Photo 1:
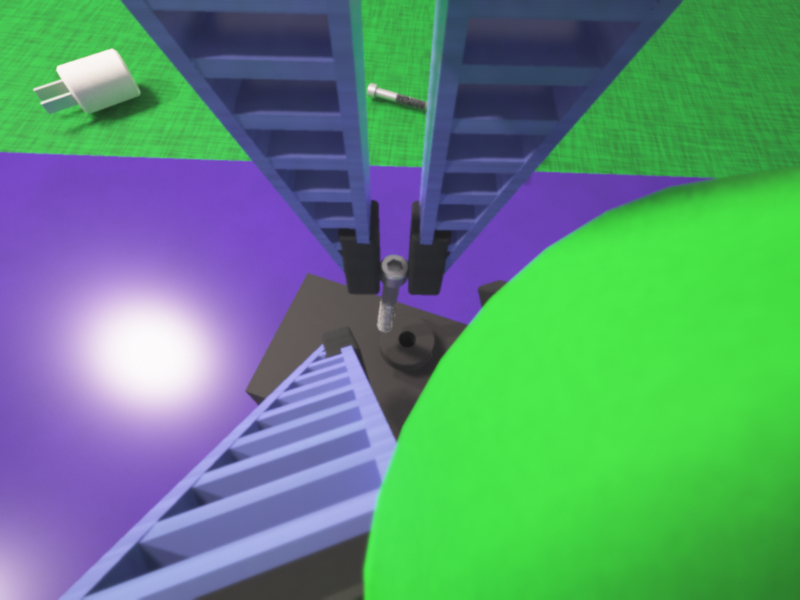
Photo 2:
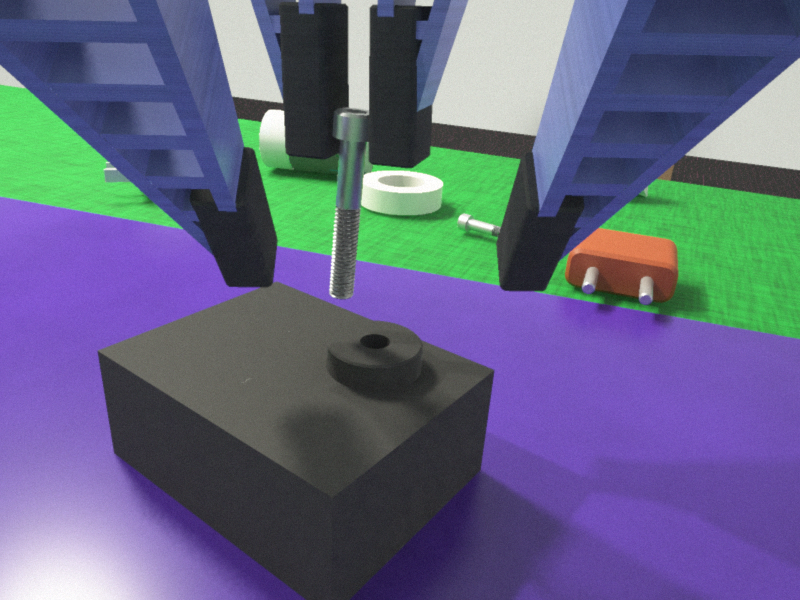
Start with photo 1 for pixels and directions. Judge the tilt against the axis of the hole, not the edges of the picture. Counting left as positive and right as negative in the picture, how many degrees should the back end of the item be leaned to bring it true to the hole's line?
3°
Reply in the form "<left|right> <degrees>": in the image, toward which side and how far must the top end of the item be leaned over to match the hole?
left 3
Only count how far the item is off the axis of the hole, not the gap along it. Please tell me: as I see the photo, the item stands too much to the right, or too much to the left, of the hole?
Too much to the left
